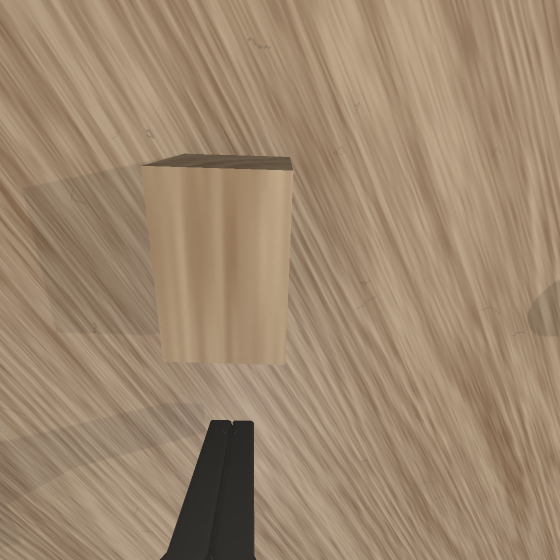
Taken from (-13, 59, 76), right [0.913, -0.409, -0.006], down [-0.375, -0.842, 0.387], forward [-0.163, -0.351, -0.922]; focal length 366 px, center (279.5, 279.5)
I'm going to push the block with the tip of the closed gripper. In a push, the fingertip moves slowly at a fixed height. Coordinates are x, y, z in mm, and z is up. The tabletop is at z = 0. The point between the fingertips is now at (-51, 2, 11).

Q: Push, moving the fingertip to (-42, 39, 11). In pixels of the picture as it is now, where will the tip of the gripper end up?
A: (188, 291)

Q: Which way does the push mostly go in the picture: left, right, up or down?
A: up

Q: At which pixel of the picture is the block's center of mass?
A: (231, 251)

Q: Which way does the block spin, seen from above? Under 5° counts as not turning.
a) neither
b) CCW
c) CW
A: c
